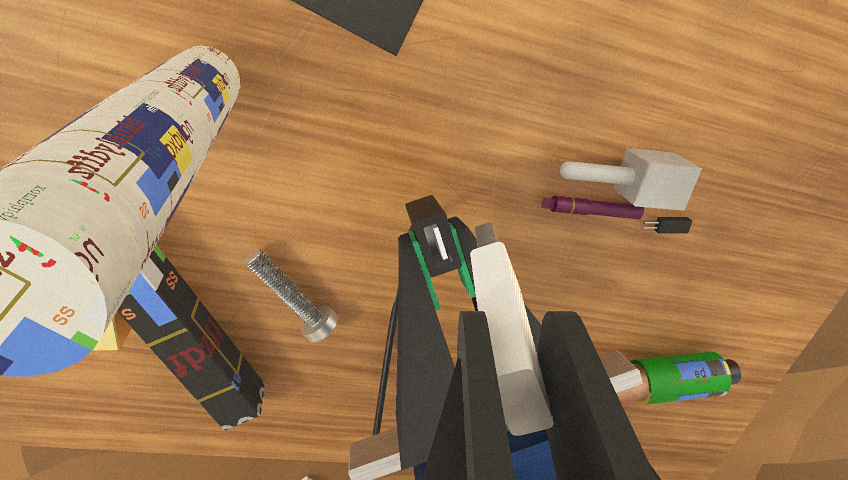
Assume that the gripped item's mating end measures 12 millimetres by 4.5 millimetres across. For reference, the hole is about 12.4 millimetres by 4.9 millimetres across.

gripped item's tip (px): (490, 243)
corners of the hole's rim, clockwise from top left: (423, 228), (440, 222), (452, 262), (436, 268)
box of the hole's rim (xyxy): [423, 222, 452, 268]
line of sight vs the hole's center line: 19.5°
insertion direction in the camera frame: [-0.13, -0.29, 0.95]
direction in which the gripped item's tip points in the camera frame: [0.00, -0.54, 0.84]
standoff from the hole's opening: 16.3 mm
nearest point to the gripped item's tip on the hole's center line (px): (448, 264)
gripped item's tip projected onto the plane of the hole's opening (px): (475, 225)
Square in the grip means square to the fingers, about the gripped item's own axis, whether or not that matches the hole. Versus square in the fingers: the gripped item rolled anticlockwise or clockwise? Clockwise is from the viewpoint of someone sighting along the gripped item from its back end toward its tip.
anticlockwise
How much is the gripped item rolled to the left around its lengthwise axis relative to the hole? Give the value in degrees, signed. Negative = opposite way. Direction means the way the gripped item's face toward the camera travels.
+4.5
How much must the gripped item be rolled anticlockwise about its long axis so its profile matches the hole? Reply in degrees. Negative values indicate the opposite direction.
-4.5
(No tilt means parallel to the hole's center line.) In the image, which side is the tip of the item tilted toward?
Right
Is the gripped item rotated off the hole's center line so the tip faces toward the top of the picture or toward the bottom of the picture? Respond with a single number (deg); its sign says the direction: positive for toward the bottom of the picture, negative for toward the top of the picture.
-15.8
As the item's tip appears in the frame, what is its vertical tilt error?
Tip tilted up
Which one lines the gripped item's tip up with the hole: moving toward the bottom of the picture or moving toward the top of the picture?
down
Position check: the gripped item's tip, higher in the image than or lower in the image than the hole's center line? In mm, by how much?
higher, 5.3 mm
